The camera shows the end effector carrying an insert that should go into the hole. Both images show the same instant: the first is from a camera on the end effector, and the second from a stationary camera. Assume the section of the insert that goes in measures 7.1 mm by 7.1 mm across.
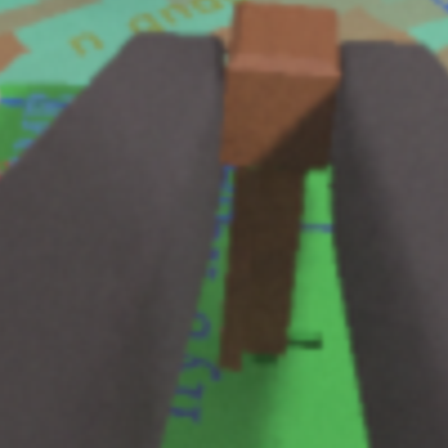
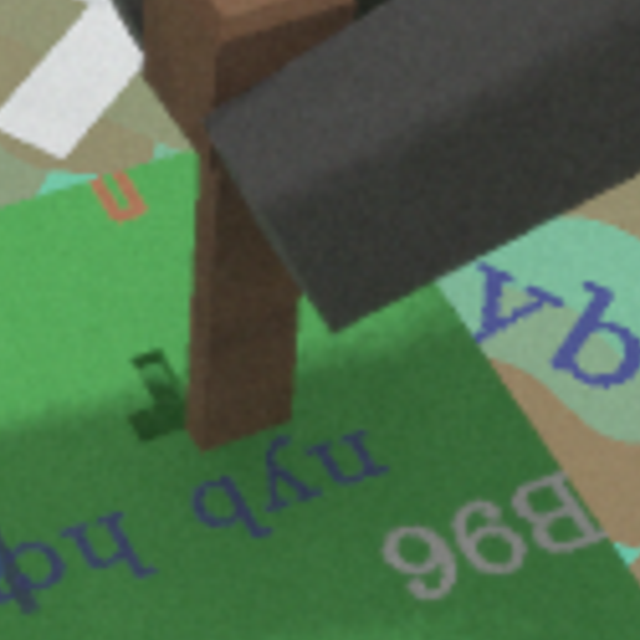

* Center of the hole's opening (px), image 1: (288, 338)
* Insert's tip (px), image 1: (252, 346)
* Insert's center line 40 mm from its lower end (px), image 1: (284, 42)
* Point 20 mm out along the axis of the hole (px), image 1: (295, 198)
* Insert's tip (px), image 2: (223, 404)
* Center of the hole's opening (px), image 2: (166, 389)
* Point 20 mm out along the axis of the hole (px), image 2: (182, 198)
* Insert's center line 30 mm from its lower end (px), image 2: (242, 94)
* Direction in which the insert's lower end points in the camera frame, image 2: [-0.02, 0.79, 0.61]
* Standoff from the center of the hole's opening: 1.3 mm
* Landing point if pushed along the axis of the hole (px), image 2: (221, 416)
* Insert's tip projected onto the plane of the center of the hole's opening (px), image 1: (252, 355)
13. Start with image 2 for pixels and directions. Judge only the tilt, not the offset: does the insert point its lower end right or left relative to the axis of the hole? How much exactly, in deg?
Right, 1°
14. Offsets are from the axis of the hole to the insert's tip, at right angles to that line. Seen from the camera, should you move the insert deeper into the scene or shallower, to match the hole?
Deeper
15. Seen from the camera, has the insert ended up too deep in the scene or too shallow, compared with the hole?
Too shallow
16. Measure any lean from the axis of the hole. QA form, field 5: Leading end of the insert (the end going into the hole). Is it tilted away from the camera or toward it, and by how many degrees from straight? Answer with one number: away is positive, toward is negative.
-2°
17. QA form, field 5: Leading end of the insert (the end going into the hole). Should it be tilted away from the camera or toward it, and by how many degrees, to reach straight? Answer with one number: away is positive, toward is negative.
2°
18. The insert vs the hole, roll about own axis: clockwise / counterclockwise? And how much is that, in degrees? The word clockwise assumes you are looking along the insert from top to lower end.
Counterclockwise, 1°
